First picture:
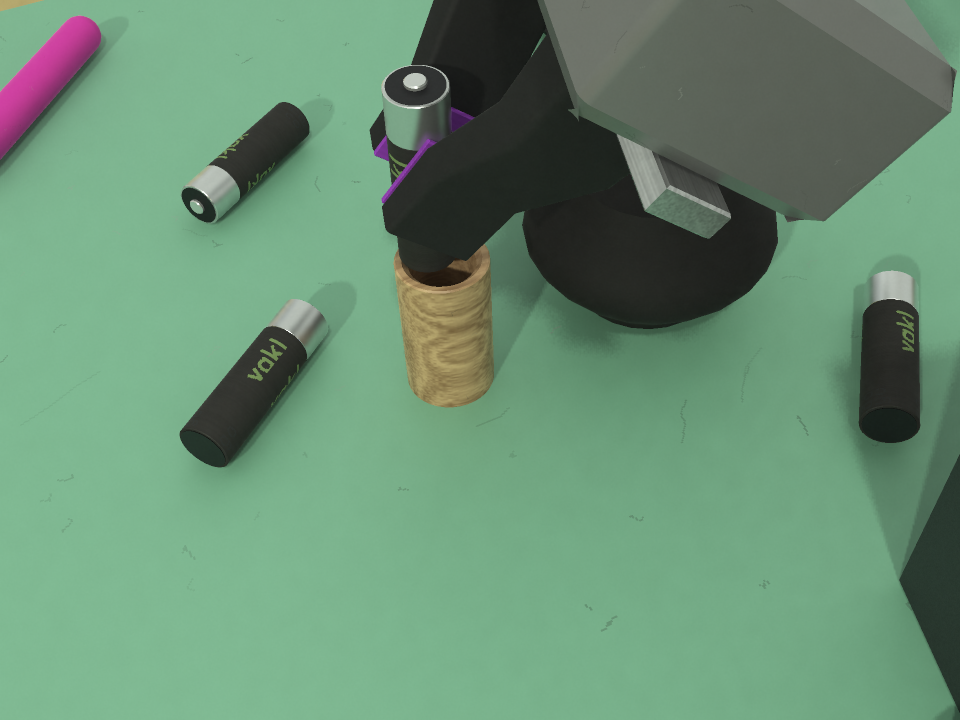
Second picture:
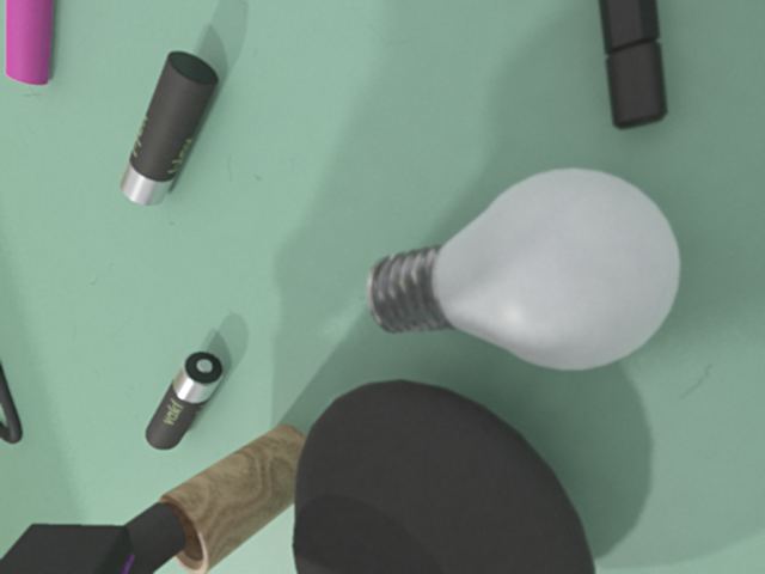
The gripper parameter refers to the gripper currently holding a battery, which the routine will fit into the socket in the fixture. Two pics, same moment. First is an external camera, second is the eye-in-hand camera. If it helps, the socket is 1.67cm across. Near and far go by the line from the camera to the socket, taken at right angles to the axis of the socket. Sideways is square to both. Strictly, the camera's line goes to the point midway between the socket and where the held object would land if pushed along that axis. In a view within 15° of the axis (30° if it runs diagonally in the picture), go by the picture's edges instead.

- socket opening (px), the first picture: (441, 258)
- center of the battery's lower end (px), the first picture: (428, 251)
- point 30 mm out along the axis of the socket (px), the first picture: (433, 158)
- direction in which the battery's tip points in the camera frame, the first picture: [0.01, 0.61, 0.79]
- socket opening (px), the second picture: (180, 535)
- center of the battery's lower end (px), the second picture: (171, 524)
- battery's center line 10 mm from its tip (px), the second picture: (135, 551)
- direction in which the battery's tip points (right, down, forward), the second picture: [0.58, -0.31, 0.76]
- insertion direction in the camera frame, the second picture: [0.58, -0.23, 0.78]
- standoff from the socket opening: 1 mm
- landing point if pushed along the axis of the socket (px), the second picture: (173, 523)
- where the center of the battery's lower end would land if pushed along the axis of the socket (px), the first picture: (428, 253)
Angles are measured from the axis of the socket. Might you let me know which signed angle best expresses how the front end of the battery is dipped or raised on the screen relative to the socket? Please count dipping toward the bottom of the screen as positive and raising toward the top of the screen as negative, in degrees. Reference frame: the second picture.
-3°
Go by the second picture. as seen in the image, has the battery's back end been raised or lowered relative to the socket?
it's been lowered.
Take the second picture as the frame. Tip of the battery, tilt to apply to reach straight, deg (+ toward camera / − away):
-3°
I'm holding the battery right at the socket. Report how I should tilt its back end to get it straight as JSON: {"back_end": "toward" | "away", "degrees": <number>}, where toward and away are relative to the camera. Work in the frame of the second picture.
{"back_end": "toward", "degrees": 3}
